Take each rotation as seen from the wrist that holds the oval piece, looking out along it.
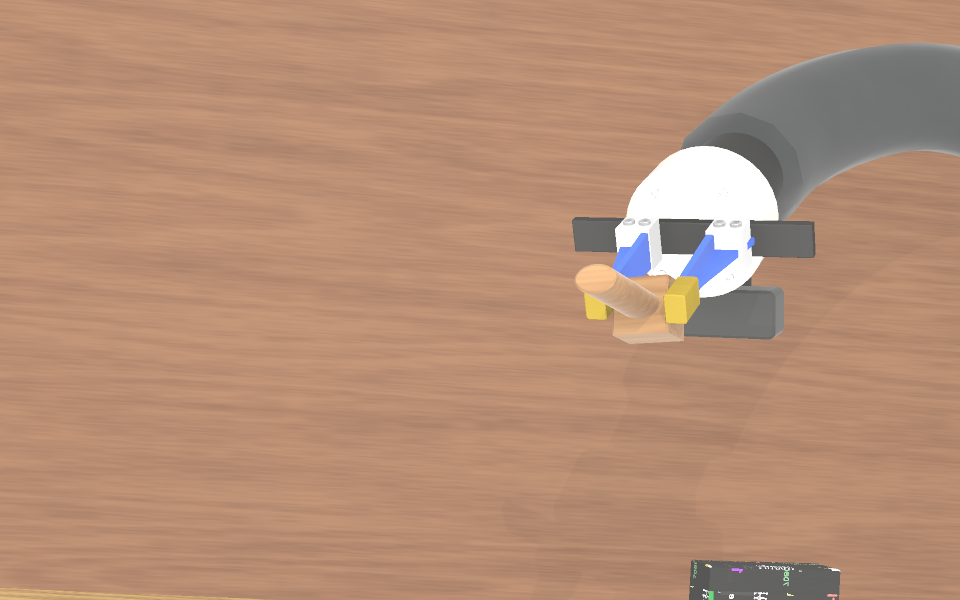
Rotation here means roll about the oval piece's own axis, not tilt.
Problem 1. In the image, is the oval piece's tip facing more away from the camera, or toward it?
Toward
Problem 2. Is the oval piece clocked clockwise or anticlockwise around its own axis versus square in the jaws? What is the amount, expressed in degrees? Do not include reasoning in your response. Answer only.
6° clockwise
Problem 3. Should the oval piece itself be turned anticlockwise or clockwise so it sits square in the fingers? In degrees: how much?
6° anticlockwise
